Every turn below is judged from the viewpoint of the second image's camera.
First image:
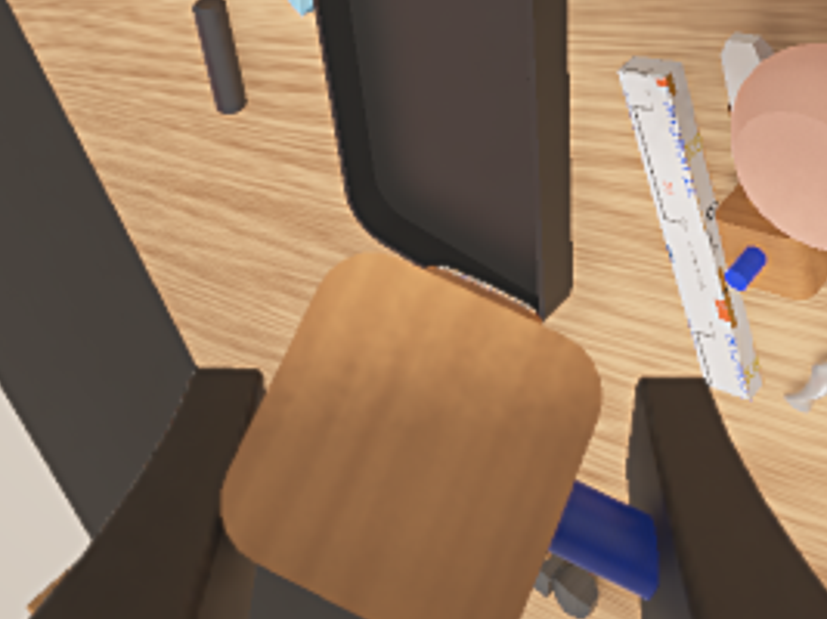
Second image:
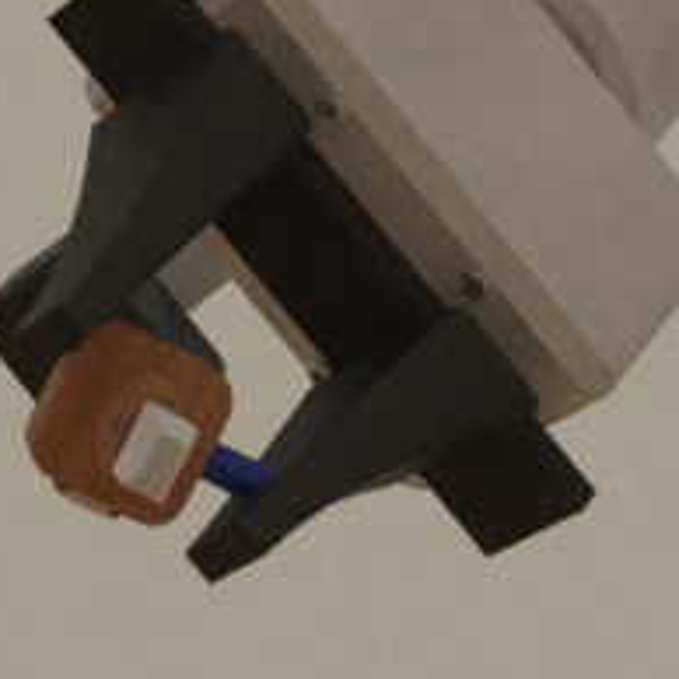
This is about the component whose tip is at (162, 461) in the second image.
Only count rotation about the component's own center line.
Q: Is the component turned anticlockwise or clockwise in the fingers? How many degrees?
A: Anticlockwise, 23.4°
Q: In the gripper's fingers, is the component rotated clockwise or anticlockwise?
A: Anticlockwise
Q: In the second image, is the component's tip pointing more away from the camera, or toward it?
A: Toward
